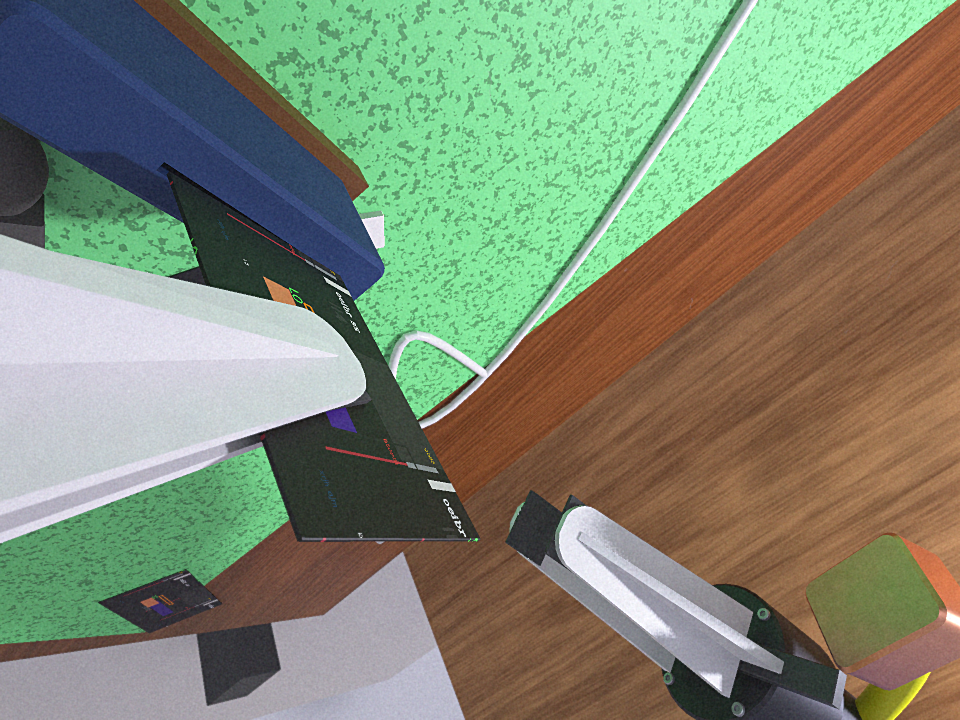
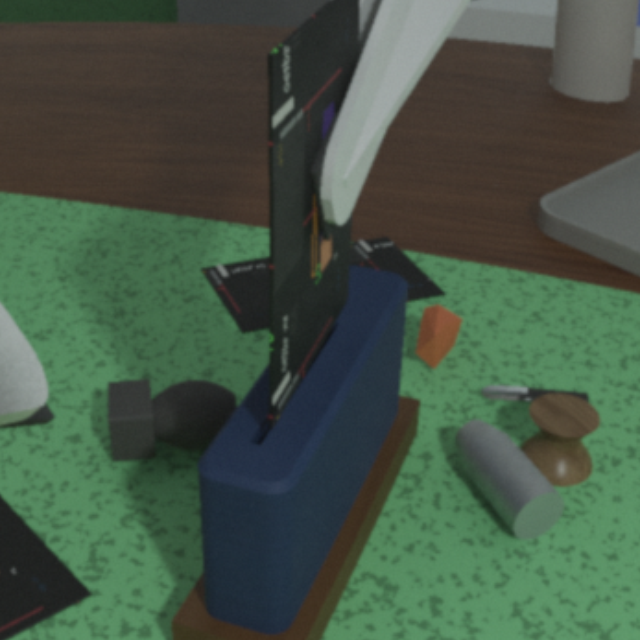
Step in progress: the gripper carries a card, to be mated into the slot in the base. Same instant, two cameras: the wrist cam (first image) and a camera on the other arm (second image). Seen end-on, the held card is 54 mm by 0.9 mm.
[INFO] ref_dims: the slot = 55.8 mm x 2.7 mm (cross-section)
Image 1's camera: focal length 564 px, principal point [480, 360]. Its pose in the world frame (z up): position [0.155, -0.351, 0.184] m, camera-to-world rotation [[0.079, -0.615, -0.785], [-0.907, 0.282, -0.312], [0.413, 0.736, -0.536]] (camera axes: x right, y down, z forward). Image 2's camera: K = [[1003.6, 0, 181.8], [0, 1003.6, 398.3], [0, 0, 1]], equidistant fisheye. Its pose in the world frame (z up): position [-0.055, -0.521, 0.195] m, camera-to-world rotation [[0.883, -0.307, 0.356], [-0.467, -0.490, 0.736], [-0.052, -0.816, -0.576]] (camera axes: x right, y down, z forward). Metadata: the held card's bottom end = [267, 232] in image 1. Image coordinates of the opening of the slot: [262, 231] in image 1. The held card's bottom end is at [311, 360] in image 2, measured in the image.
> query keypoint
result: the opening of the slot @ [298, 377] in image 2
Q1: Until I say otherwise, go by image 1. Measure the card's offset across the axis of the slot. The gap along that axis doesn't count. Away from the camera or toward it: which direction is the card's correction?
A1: Away from the camera.
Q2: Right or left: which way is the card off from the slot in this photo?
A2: It's off to the right.
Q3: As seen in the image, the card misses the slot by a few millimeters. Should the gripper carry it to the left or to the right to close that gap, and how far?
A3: To the left, 1 mm
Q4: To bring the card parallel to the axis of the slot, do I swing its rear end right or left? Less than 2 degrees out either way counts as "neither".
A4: left
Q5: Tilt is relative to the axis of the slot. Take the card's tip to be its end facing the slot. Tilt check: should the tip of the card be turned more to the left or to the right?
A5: right
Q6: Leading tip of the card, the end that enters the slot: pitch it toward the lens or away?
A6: Away
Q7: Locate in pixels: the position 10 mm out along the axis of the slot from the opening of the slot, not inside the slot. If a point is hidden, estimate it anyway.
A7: [270, 256]
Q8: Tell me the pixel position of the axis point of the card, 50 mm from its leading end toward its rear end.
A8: [338, 384]
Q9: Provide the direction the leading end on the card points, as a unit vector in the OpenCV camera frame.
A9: [-0.47, -0.74, 0.48]
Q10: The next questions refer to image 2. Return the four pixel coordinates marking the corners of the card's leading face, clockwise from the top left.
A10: [342, 303], [346, 304], [274, 426], [270, 425]
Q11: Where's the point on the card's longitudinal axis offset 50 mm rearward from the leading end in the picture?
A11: [317, 172]
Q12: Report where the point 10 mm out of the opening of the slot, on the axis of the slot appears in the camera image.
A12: [299, 342]
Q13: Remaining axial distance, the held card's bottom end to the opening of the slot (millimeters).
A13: 5 mm
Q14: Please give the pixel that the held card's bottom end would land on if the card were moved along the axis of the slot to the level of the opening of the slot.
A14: [311, 375]
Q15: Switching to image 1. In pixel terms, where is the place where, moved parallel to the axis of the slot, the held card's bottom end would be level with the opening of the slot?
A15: [263, 221]
